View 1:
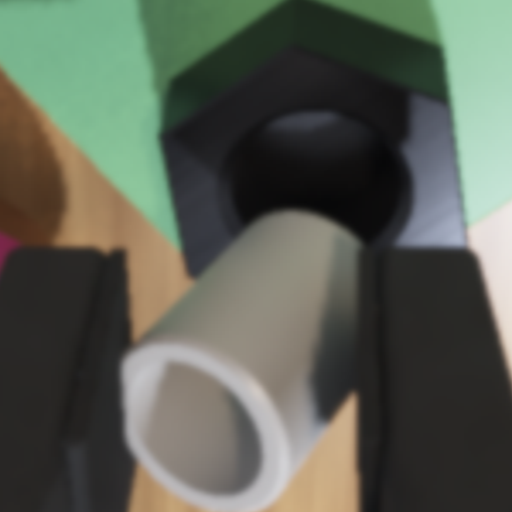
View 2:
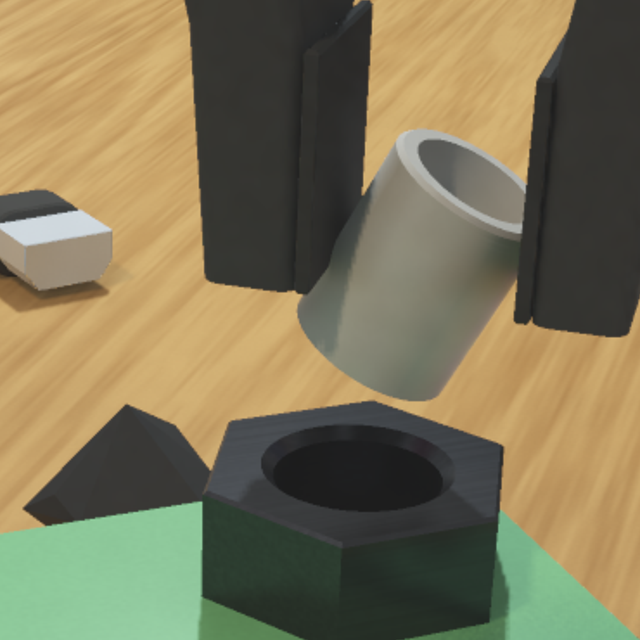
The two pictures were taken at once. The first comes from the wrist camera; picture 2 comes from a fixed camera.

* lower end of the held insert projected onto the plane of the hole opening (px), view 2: [365, 455]
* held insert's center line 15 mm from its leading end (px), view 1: [231, 387]

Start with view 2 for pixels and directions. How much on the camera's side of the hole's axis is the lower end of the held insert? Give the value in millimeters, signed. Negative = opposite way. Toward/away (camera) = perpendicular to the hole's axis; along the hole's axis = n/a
-2.7

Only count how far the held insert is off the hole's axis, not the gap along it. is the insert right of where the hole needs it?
yes

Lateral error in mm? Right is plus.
0.6 mm
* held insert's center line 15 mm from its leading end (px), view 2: [446, 228]
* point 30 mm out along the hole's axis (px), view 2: [374, 186]
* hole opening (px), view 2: [358, 466]

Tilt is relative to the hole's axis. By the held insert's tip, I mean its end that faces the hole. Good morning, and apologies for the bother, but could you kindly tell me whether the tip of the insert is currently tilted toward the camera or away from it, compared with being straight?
Away

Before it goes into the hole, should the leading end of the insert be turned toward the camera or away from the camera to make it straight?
toward
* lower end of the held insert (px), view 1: [313, 293]
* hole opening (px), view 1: [315, 194]
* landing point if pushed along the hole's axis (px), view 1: [315, 217]
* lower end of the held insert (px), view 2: [371, 344]

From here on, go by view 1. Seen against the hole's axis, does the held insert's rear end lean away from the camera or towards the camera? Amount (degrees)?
0°

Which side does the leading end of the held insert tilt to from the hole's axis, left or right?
right

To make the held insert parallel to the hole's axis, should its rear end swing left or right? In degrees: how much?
27° right
